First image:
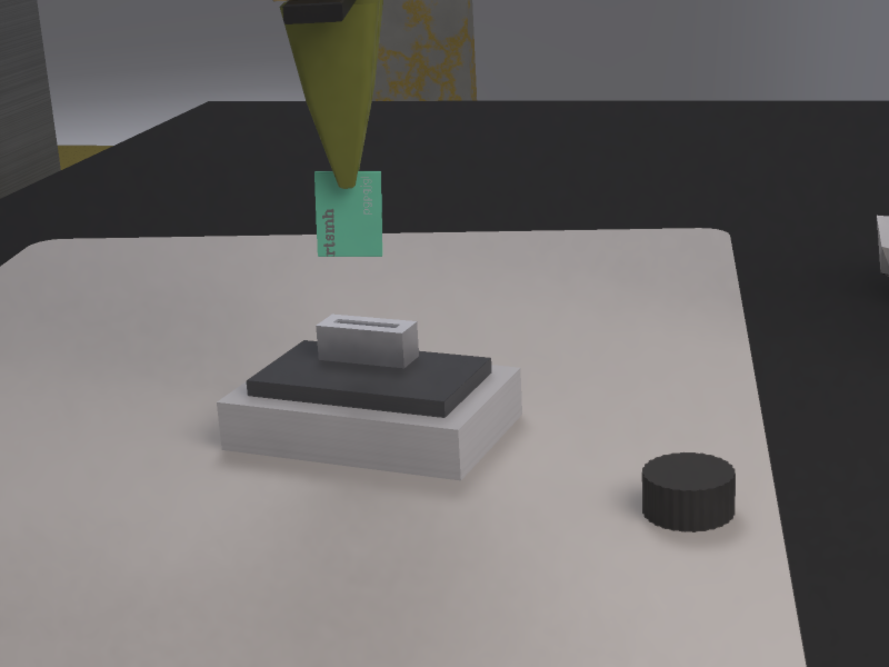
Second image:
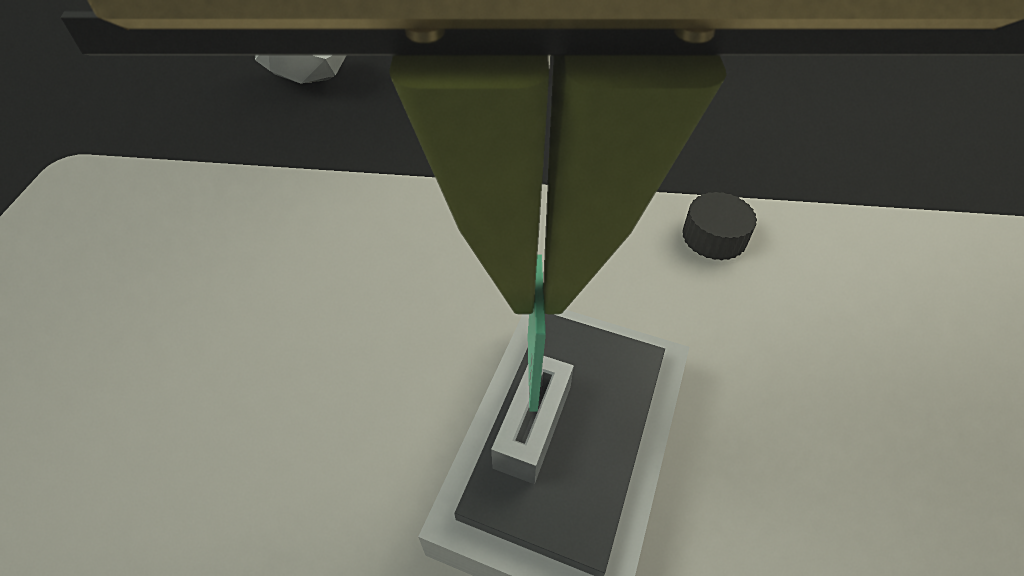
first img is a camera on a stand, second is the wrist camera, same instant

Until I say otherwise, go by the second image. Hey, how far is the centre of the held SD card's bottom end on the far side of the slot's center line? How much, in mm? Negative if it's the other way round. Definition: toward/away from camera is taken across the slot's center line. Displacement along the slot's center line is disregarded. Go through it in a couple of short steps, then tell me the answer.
The second image: bottom at (532, 371), slot at (534, 405)
The first image: bottom at (350, 255), slot at (366, 323)
Let g be the gap along the axis, d the offset away from the second image's camera, and s the offset to the right in the second image
s ≈ -1.1 mm
In the second image it looks 8.6 mm out along the axis: 0.48 g + 0.88 d + 0.01 s = 8.6
In the first image it looks 25.4 mm out along the axis: 0.95 g - 0.05 d - 0.32 s = 25.4
Solving: g = 26.1 mm, d = -4.5 mm
Answer: -4.5

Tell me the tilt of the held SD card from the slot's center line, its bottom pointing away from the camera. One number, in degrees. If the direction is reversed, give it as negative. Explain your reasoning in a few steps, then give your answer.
If it were straight, the held SD card would be seen about 32° from end-on
It's seen about 34° from end-on
Its top leans 34 - 32 = 2° further from the camera, so its bottom points nearer to the camera
Answer: -2

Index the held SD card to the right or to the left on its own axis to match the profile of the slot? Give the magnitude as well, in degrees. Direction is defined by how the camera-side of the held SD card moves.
21 degrees left

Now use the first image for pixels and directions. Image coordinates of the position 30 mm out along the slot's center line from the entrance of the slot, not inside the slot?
(360, 246)

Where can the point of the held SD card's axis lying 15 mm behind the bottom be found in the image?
(349, 216)

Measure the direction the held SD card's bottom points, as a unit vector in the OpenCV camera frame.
[0.01, 0.93, 0.36]

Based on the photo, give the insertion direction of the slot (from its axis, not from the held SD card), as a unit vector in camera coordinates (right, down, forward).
[0.05, 0.94, 0.34]

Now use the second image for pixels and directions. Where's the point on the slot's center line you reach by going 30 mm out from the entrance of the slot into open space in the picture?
(537, 350)

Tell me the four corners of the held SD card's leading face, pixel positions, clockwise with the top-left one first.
(527, 335), (535, 335), (537, 411), (529, 411)

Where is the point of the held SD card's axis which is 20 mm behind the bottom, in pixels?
(536, 324)

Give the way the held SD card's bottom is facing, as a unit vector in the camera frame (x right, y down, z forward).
[-0.02, 0.67, 0.74]

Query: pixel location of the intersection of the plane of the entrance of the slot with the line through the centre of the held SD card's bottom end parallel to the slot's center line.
(530, 418)

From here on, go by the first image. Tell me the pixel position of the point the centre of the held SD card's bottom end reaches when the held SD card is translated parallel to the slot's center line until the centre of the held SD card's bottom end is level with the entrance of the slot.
(355, 322)

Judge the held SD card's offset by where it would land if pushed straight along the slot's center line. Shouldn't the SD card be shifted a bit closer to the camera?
Yes
